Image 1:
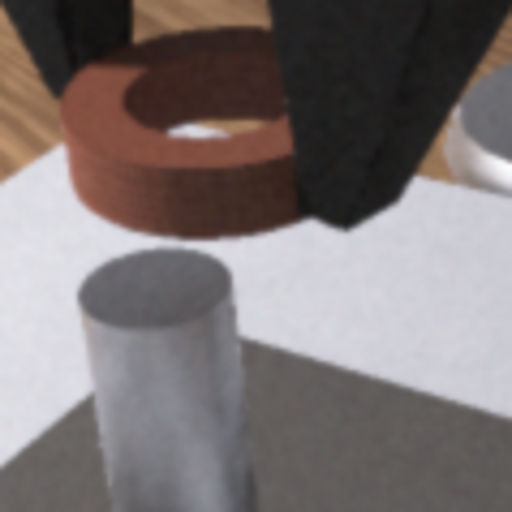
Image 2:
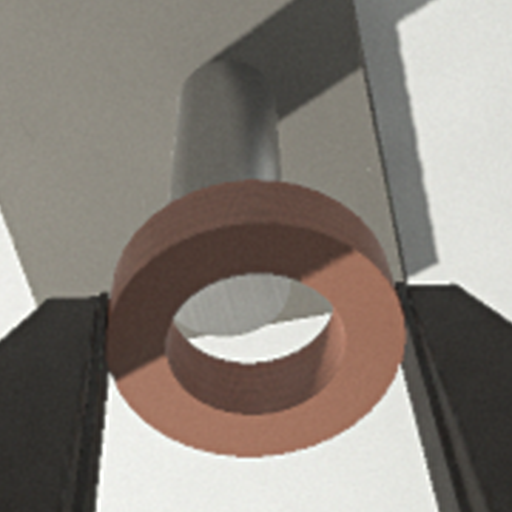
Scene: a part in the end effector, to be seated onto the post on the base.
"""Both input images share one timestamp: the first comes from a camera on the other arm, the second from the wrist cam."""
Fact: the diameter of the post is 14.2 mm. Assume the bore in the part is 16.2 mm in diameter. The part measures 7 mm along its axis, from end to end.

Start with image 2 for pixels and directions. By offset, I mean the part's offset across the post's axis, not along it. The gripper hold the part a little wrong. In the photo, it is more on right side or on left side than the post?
Right side
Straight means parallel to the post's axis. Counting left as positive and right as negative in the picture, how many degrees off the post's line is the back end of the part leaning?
-2°
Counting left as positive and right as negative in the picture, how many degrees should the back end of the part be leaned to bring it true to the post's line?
2°
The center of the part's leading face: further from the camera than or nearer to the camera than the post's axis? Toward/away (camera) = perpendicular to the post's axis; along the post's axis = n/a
nearer
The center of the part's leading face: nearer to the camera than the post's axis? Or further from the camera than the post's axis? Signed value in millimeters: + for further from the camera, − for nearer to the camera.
-7.0
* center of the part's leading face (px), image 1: (221, 162)
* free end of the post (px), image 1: (155, 287)
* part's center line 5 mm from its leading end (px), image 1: (216, 112)
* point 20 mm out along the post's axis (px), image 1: (127, 87)
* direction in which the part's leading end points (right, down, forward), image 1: [0.08, 0.83, 0.54]
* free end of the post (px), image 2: (224, 285)
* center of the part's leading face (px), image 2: (252, 296)
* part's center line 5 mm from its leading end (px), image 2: (254, 332)
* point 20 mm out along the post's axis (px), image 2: (223, 425)
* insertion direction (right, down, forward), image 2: [0.00, -0.41, 0.91]
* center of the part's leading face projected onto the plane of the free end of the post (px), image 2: (250, 231)
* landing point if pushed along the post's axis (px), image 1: (232, 265)
